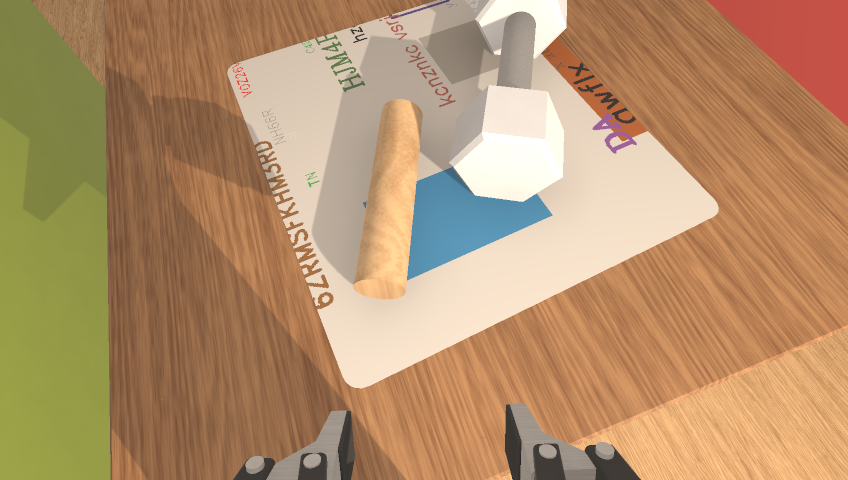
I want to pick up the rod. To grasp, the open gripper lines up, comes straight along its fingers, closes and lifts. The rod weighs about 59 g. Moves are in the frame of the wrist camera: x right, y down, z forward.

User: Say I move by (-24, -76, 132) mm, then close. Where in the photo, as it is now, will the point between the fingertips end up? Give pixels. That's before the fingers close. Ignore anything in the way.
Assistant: (388, 216)

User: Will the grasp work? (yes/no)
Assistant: yes

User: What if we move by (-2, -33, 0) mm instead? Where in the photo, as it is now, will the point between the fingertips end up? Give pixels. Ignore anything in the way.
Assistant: (424, 327)

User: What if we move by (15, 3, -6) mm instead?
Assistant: (479, 449)

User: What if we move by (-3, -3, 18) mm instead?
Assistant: (421, 400)

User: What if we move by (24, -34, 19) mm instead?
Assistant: (494, 314)

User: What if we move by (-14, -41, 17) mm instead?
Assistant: (388, 296)

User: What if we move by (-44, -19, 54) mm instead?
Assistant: (328, 335)
